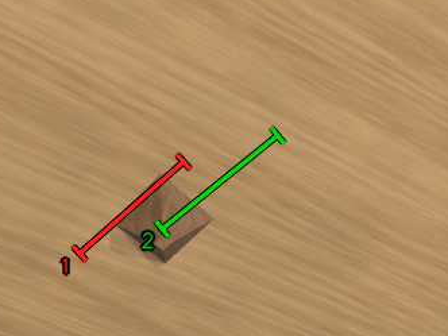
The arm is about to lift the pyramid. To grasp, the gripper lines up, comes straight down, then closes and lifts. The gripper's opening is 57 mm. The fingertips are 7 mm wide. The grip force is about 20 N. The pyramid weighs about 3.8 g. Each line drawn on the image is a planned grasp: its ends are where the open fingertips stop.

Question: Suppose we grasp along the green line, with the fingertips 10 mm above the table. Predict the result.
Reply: A finger hits the pyramid on the way in.
